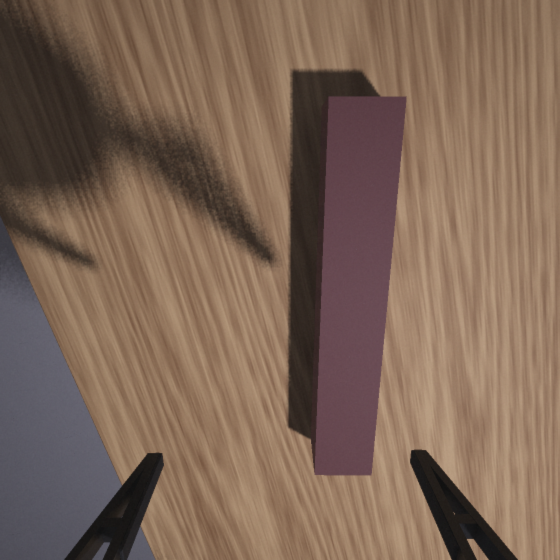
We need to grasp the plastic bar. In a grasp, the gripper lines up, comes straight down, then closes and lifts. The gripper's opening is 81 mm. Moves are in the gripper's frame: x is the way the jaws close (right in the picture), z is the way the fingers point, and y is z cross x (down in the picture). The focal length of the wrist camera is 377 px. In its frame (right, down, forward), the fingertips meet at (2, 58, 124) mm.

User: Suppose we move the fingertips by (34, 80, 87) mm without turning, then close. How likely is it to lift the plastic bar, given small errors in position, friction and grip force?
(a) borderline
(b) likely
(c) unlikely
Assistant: c

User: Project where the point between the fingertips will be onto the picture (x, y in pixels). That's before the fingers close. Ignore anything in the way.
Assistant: (341, 458)
